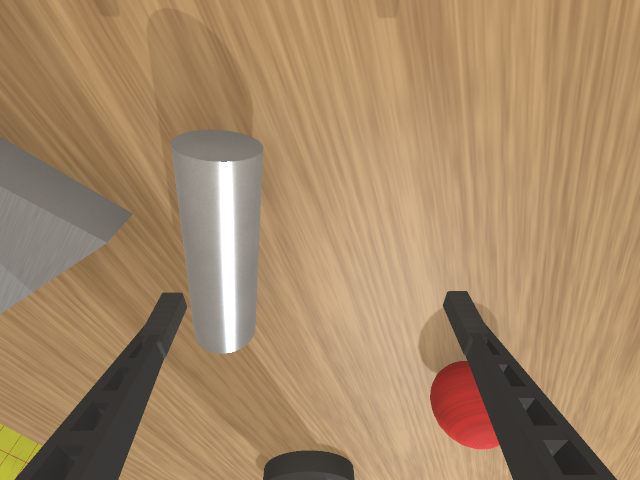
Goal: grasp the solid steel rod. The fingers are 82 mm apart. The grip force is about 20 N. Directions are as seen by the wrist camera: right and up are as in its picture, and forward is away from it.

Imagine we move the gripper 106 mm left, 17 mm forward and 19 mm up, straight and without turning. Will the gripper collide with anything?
No
